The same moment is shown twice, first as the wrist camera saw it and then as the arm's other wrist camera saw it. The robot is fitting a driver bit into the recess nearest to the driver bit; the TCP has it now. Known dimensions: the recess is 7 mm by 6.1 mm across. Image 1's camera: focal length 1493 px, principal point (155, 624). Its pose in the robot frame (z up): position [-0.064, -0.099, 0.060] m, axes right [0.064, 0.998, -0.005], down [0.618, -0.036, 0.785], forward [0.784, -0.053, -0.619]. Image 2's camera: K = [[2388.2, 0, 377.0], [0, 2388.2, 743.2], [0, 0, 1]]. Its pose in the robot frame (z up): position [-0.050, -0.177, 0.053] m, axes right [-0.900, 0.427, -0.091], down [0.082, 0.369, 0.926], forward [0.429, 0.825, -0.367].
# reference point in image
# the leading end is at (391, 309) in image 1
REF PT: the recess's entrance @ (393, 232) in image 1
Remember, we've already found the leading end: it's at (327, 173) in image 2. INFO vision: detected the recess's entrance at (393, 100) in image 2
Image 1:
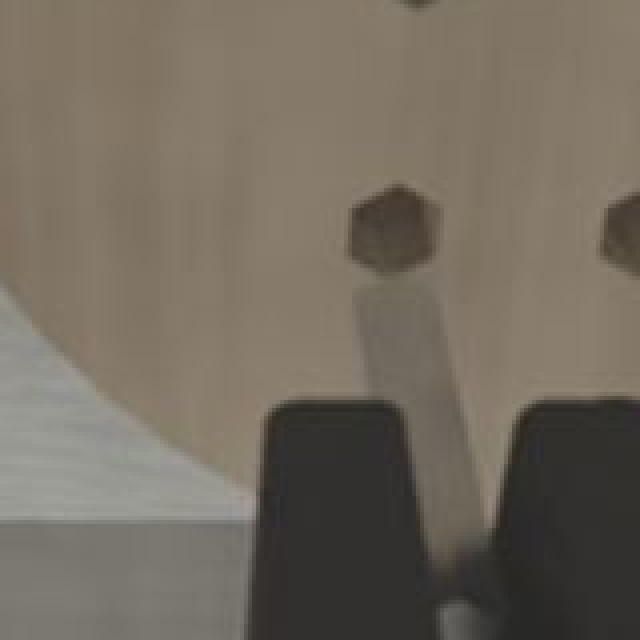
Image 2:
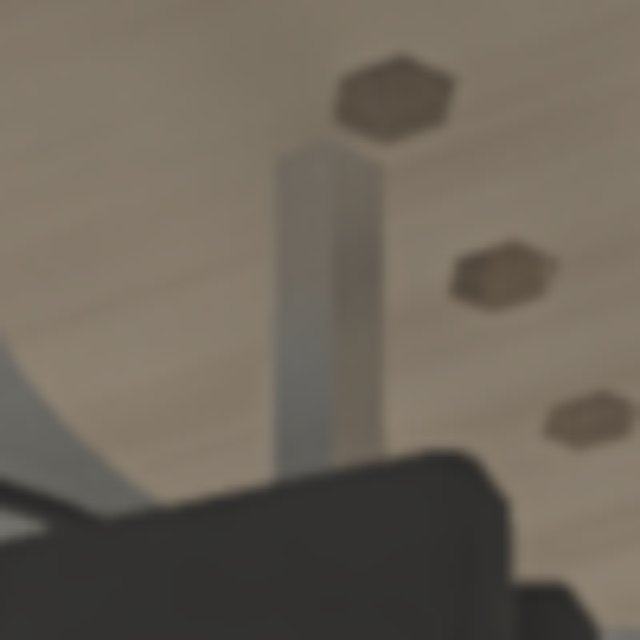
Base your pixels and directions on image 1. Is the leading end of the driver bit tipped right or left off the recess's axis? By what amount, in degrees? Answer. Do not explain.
2 deg right

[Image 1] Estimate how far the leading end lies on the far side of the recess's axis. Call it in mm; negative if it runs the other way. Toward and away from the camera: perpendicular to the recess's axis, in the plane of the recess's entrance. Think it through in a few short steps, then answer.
Image 1: leading end at (391, 309), recess at (393, 232)
Image 2: leading end at (327, 173), recess at (393, 100)
Let g be the gap along the axis, d the offset away from image 1's camera, and s the offset to the right in image 1
s ≈ -1.4 mm
In image 1 it looks 4.8 mm out along the axis: 0.45 g + 0.89 d + 0.01 s = 4.8
In image 2 it looks 3.1 mm out along the axis: 0.76 g + 0.37 d + 0.54 s = 3.1
Solving: g = 3.2 mm, d = 3.8 mm
Final answer: +3.8

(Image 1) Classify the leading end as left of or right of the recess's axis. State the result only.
left

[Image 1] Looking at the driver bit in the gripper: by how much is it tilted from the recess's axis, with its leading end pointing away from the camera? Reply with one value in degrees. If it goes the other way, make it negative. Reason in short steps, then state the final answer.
Leading end at (391, 309)
30 mm back along its center line: (451, 634)
If it were straight, that would be at (457, 589)
The difference has a component of 44.1 px farther from the camera
At about 14.51 px/mm, that's 44.1 / 14.51 = 3.0 mm
Its tail end leans asin(3.0 / 30) = 6° that way, so its leading end points closer to the camera
Final answer: -6
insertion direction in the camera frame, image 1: [0.01, -0.64, 0.77]
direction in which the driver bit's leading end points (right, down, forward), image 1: [0.00, -0.72, 0.69]
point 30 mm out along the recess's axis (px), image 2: (459, 609)
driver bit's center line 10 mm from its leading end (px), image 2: (325, 339)
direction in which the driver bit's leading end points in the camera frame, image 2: [0.00, -0.92, 0.40]
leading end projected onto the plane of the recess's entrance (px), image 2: (321, 123)
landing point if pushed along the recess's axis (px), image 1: (385, 286)
